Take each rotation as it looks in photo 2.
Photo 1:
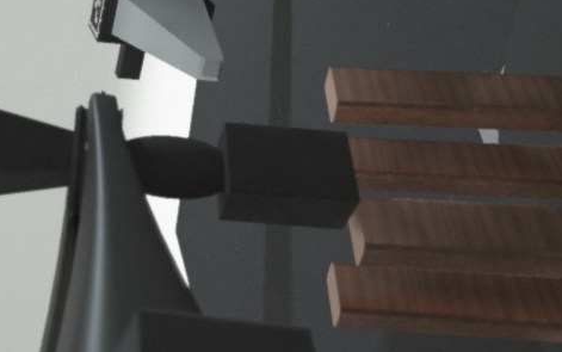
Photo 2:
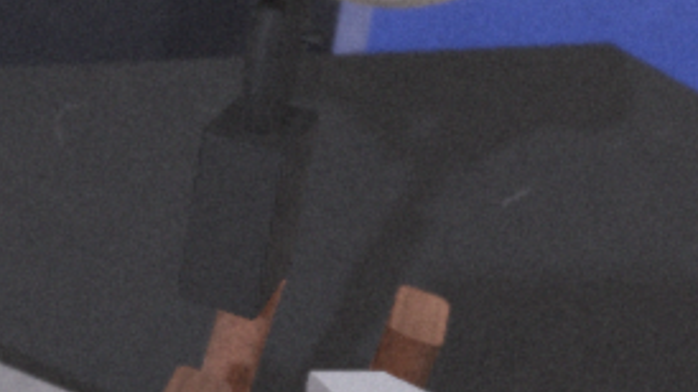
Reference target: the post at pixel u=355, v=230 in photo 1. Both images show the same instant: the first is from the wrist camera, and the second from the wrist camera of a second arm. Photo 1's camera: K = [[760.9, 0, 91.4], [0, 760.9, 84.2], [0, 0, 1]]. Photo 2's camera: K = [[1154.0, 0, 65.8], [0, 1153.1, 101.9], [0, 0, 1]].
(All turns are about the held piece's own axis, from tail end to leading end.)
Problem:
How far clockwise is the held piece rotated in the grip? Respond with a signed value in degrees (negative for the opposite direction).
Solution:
+6
